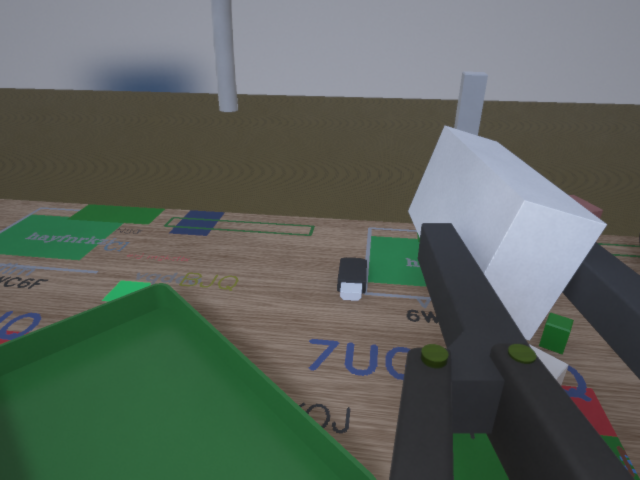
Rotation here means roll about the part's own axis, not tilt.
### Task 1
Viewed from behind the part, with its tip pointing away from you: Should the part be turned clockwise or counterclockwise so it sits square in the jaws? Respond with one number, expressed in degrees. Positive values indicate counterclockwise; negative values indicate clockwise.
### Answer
17
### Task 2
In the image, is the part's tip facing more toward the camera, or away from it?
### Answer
away
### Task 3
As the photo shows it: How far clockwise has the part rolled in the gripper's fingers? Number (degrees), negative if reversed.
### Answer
17
